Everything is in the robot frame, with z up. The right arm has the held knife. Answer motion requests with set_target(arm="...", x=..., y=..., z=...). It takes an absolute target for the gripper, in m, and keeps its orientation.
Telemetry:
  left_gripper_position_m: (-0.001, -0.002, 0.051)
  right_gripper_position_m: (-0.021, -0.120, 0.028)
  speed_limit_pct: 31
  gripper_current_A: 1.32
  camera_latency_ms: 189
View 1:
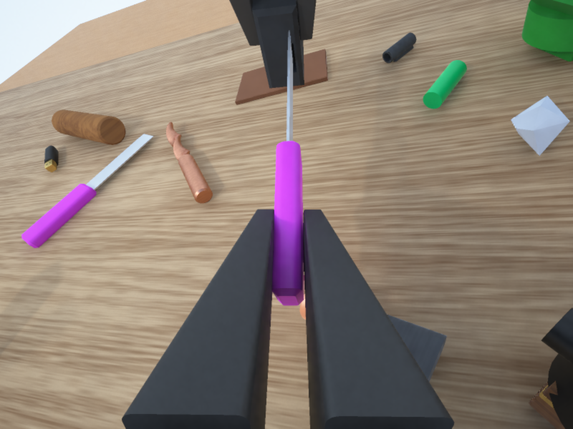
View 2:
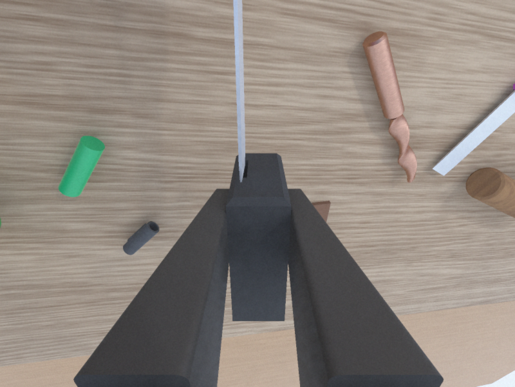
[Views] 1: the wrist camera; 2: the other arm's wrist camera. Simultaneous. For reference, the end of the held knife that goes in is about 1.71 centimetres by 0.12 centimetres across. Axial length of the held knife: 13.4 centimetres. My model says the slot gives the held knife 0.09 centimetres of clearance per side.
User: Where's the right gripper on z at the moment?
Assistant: 0.028
